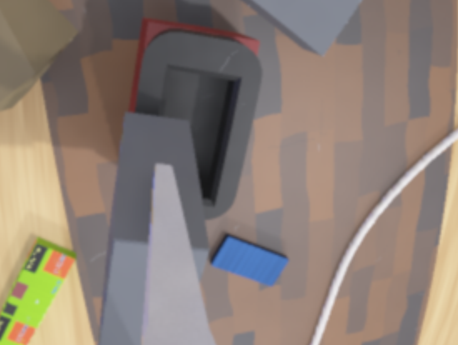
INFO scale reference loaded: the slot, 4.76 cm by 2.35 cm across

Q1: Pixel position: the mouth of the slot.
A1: (192, 138)

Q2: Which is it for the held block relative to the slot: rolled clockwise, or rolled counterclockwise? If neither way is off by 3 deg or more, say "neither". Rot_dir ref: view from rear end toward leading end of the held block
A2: neither

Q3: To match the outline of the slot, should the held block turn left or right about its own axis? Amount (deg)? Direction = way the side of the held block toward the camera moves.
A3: 0.0 deg

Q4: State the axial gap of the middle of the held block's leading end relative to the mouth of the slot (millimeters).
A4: 5 mm

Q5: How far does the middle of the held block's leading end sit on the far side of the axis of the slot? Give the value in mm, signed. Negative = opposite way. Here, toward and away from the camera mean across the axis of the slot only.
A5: +11

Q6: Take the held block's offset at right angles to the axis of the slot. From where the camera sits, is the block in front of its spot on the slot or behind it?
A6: behind

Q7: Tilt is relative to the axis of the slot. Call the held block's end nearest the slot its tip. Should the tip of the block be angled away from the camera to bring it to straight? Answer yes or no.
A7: yes

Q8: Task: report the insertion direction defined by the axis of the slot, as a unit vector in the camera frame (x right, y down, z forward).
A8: [0.04, -0.31, 0.95]

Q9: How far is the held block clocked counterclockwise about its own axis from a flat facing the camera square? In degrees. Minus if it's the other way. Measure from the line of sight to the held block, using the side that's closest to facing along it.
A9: -8.4

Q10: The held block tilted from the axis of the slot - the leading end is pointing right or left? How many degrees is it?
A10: left, 2.1 deg

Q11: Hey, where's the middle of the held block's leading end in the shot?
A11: (147, 172)

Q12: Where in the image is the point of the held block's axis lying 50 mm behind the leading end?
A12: (146, 264)

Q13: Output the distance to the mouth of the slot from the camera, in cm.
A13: 18.5 cm

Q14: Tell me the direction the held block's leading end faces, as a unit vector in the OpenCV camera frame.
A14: [0.00, -0.48, 0.88]

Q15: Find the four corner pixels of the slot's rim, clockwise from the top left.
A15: (171, 70), (235, 81), (210, 202), (150, 192)
